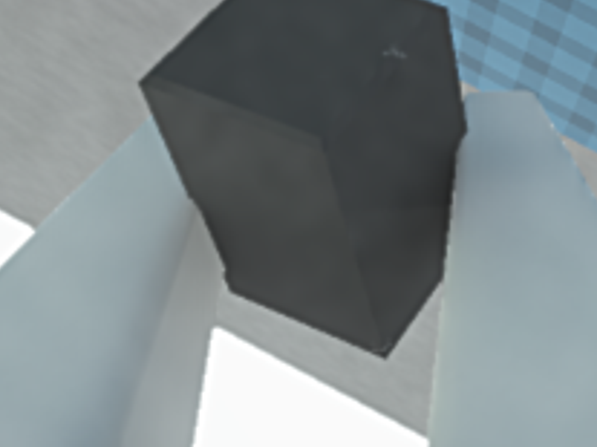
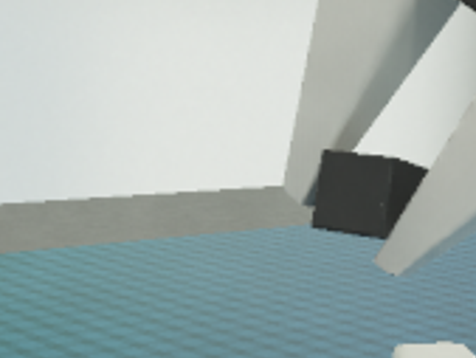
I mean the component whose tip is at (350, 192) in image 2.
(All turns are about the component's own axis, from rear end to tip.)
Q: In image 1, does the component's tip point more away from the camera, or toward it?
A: Away

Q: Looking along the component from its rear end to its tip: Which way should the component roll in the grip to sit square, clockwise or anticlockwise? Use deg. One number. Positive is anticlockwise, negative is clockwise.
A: 28

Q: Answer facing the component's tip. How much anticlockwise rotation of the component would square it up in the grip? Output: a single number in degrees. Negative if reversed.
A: -28

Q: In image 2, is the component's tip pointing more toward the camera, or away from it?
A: Toward

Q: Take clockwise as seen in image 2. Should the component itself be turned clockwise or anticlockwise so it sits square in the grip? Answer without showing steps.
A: Clockwise
